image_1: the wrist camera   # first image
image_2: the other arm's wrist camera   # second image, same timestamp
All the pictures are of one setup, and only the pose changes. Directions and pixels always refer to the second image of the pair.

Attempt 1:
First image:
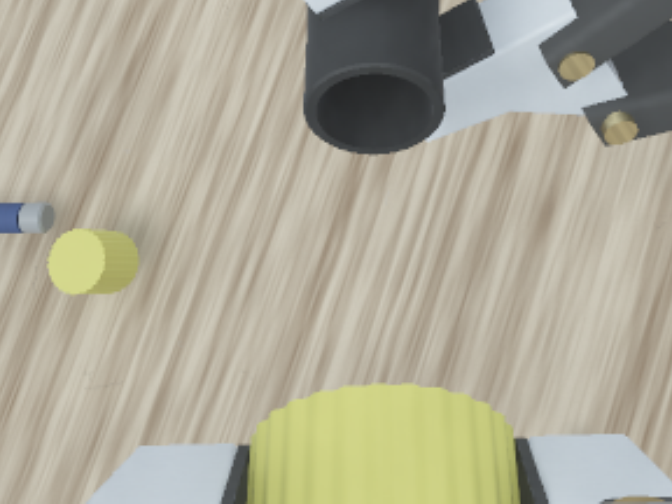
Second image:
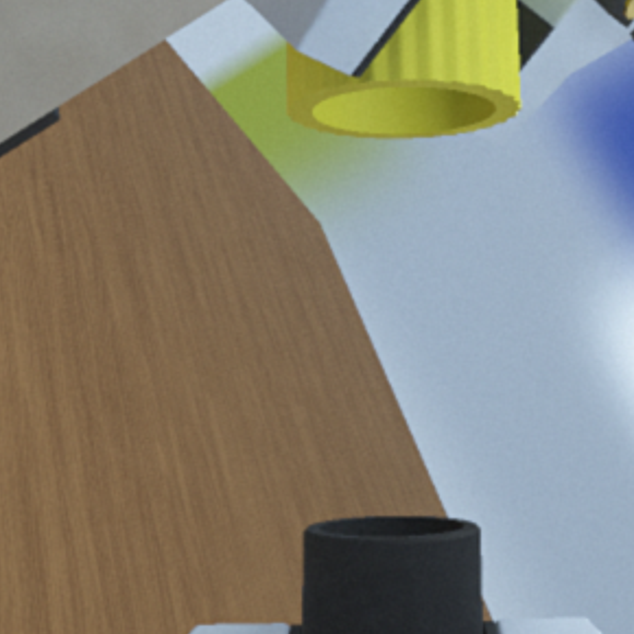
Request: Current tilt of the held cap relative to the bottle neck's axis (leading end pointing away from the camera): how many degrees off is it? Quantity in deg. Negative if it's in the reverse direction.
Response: 0

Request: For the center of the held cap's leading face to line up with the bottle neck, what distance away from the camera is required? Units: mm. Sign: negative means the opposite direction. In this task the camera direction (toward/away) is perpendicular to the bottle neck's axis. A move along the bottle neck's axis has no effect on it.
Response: 1

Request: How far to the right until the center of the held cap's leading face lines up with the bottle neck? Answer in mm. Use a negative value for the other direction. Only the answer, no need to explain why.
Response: -1
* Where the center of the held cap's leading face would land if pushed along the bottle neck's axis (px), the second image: (408, 527)
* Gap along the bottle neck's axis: 39 mm

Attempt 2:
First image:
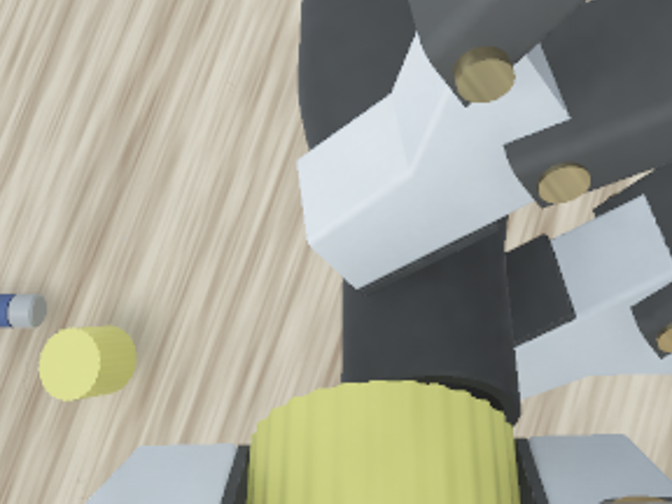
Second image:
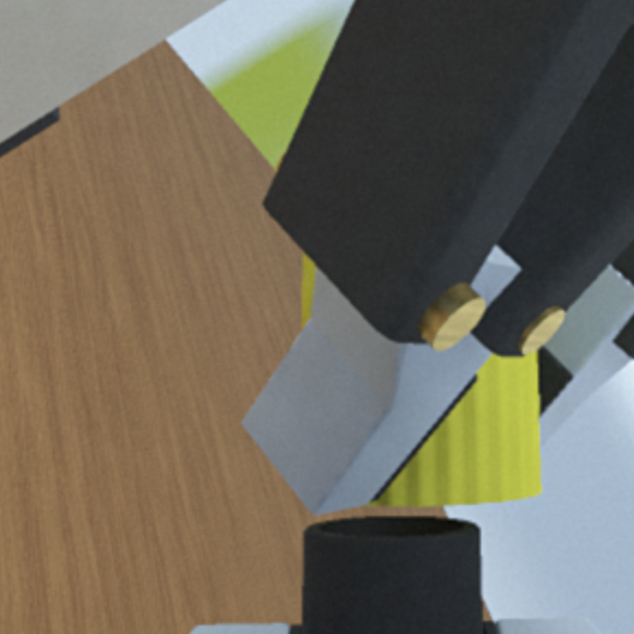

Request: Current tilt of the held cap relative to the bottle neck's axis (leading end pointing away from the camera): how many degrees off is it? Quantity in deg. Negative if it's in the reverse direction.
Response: 0

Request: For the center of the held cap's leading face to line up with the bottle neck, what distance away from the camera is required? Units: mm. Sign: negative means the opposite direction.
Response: -4

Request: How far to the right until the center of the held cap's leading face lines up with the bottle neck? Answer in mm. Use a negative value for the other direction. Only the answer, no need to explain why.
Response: -3
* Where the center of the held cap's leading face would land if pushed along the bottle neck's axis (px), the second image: (421, 520)
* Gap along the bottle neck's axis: 3 mm

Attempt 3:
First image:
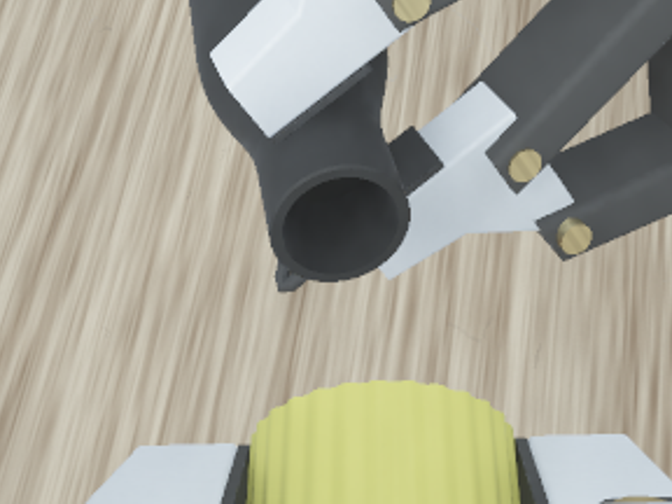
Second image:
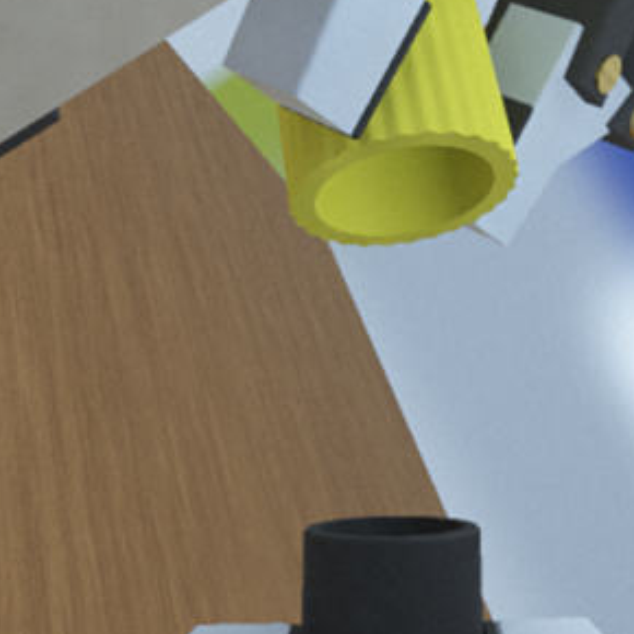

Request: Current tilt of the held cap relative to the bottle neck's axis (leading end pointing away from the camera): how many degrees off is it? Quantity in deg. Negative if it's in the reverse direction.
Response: -18

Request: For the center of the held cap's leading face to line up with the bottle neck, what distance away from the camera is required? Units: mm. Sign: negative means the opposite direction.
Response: -1

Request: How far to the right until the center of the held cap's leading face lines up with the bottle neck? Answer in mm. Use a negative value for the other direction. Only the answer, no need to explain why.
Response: -2
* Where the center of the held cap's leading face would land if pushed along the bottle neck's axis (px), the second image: (408, 524)
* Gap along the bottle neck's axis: 31 mm

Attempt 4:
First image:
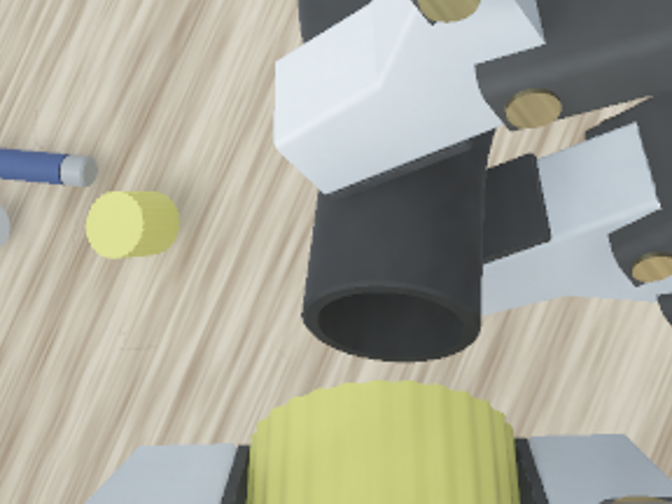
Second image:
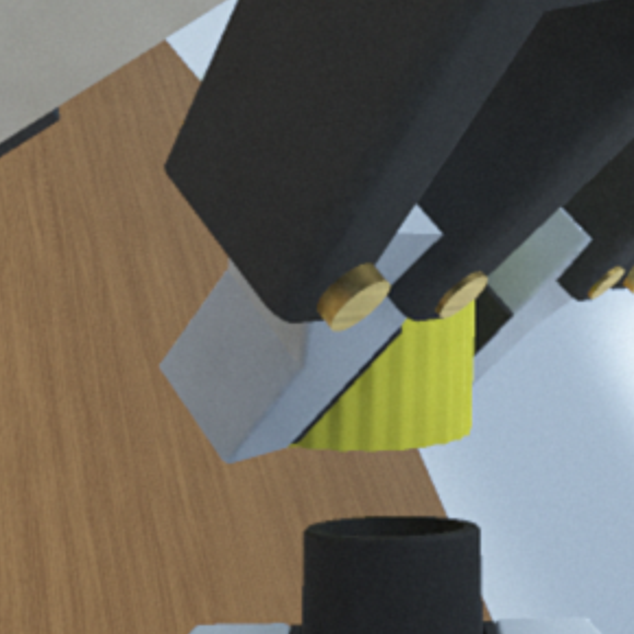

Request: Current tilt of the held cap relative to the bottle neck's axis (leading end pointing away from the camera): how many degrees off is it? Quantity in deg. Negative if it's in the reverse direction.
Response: 8

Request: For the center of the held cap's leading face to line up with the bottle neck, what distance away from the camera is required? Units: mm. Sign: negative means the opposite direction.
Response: -2

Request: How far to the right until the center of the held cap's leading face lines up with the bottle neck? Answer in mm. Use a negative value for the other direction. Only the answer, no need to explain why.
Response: 4
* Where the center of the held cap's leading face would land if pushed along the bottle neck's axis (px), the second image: (350, 523)
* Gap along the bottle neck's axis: 9 mm
